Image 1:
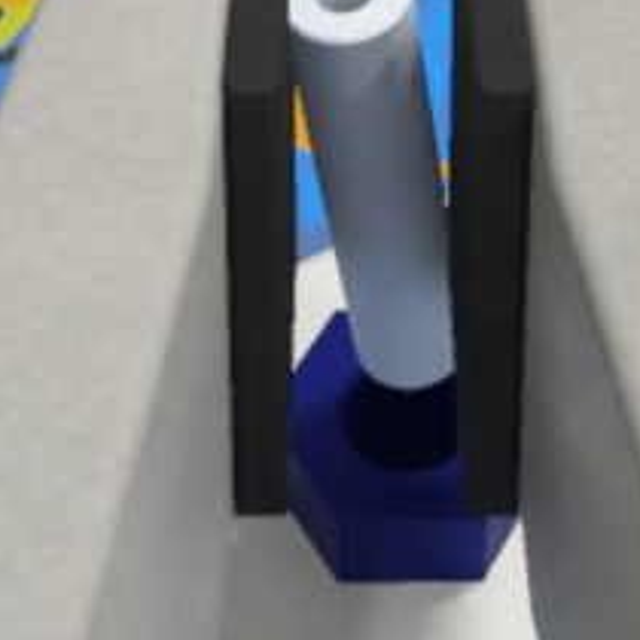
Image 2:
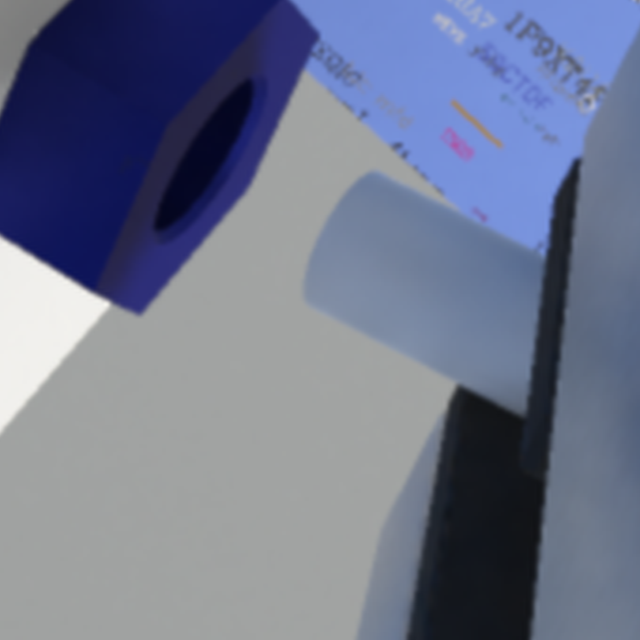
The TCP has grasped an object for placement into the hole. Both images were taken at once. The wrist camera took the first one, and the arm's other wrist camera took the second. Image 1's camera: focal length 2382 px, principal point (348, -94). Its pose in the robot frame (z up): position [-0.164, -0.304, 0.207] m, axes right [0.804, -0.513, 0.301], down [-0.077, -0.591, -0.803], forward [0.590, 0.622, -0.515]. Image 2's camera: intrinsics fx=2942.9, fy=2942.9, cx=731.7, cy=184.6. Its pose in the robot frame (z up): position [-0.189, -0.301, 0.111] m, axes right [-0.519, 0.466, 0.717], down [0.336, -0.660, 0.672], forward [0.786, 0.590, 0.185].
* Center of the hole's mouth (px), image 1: (408, 410)
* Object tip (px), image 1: (411, 338)
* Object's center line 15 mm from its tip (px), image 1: (380, 176)
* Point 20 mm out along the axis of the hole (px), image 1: (415, 178)
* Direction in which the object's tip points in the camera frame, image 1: [0.12, 0.67, 0.73]
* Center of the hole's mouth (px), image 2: (211, 159)
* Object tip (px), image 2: (344, 239)
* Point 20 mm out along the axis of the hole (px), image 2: (631, 416)
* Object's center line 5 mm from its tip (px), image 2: (451, 293)
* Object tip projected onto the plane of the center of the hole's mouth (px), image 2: (213, 159)
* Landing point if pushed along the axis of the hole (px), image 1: (409, 406)
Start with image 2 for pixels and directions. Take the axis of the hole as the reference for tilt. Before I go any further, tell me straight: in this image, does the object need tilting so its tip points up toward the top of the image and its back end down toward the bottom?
Yes
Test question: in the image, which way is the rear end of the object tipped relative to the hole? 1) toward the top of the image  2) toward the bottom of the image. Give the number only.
1
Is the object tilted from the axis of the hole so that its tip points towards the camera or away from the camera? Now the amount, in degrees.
7° away
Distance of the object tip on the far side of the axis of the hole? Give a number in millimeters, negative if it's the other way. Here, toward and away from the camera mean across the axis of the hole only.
0
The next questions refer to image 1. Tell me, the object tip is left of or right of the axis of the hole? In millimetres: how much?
0 mm
